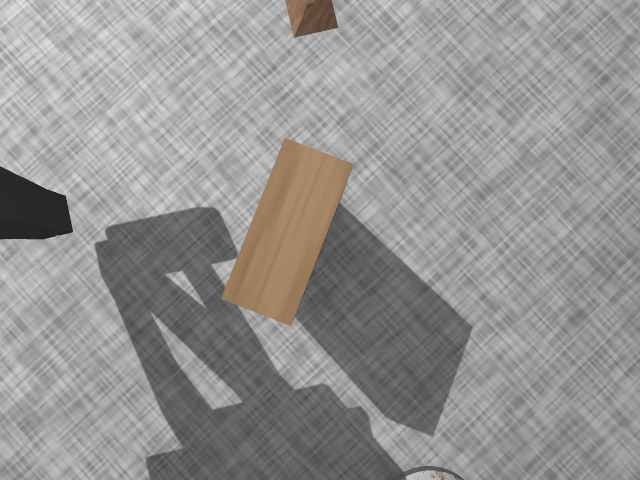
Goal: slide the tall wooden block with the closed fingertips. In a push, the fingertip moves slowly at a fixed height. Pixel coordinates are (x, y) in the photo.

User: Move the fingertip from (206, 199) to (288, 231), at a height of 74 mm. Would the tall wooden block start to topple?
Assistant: Yes
